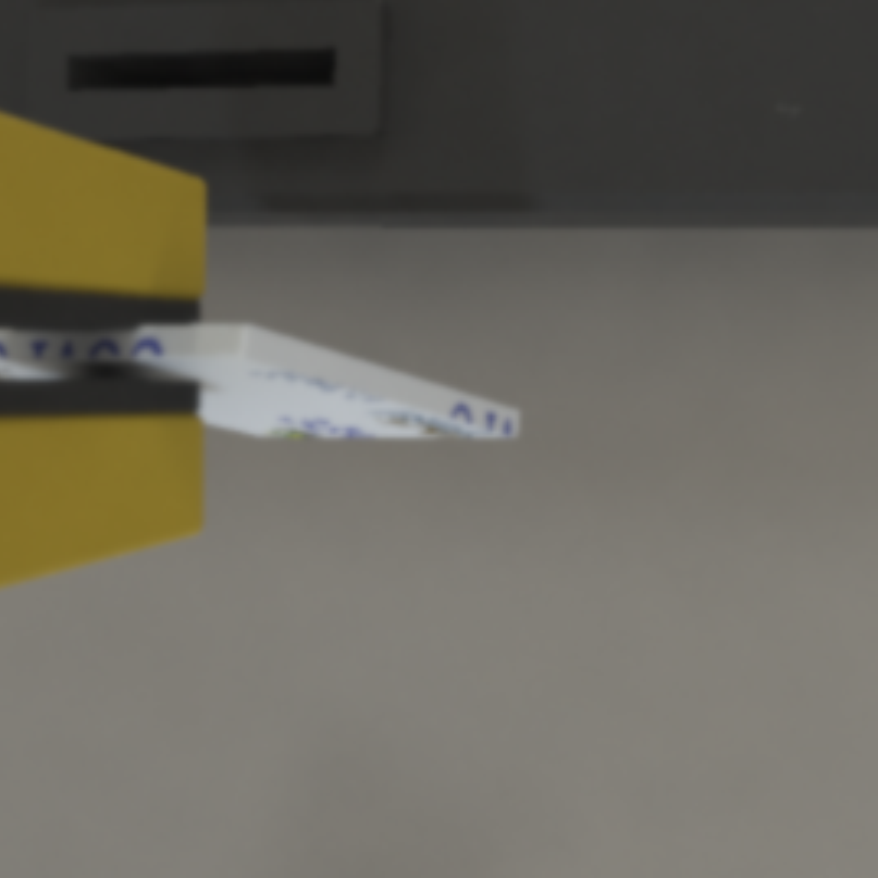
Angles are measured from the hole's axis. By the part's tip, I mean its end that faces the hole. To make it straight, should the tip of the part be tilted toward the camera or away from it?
The tip should be tilted 10° away from the camera.

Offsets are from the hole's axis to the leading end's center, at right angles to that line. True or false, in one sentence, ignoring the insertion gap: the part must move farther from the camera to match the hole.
True, it must move farther from the camera.

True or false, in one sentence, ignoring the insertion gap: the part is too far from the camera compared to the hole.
False, it is not too far from the camera.

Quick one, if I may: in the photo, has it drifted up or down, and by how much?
Down, 26.0 mm

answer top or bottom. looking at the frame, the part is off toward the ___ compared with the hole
bottom

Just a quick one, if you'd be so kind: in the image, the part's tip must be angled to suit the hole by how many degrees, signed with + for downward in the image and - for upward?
-9°

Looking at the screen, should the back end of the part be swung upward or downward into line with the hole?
downward
